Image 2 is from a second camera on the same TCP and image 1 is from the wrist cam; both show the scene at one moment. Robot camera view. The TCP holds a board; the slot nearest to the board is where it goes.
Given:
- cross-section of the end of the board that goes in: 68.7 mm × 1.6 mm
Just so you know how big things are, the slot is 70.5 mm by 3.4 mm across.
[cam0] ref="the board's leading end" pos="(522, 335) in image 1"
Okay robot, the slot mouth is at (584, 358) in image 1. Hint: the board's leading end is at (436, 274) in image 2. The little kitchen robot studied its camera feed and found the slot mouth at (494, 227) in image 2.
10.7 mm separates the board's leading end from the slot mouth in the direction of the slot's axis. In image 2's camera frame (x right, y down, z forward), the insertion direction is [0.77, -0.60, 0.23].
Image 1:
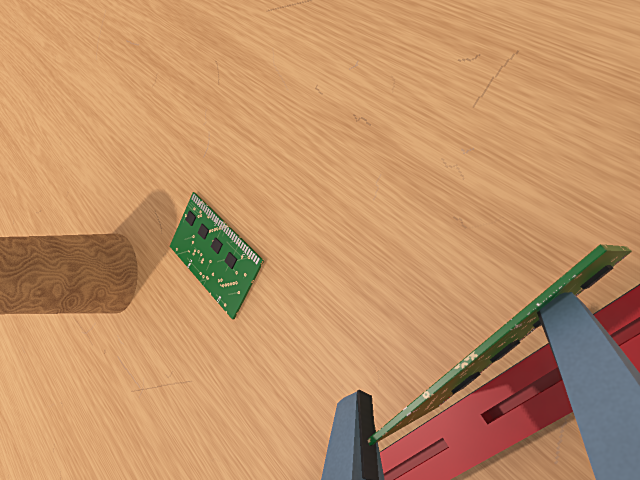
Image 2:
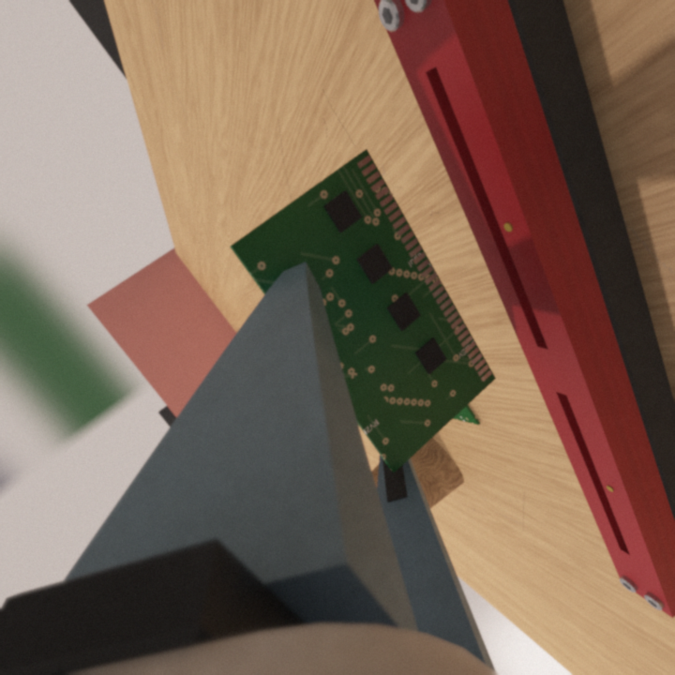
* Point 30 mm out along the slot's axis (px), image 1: (561, 380)
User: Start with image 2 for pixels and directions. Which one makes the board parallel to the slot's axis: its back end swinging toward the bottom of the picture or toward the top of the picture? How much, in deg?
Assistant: Up, 1°
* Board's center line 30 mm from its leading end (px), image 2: (345, 349)
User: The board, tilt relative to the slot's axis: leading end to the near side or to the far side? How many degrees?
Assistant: Near side, 1°
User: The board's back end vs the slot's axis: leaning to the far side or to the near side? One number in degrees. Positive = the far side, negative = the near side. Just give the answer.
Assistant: +1
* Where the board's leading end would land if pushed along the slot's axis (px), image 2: (466, 250)
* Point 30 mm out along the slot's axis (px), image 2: (395, 304)
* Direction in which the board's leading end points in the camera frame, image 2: [0.76, -0.62, 0.22]
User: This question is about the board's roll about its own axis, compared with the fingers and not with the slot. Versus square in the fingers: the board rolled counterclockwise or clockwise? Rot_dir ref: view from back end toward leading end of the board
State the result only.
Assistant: Counterclockwise
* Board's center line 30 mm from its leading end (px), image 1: (481, 354)
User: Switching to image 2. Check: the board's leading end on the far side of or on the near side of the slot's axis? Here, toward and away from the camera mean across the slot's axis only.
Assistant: Far side
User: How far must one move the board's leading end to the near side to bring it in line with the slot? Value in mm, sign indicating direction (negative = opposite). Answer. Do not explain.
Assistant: +14.7
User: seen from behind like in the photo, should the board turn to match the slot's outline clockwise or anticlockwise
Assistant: clockwise
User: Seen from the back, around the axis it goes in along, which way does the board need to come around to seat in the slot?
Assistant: Clockwise
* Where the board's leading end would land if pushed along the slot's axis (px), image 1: (532, 331)
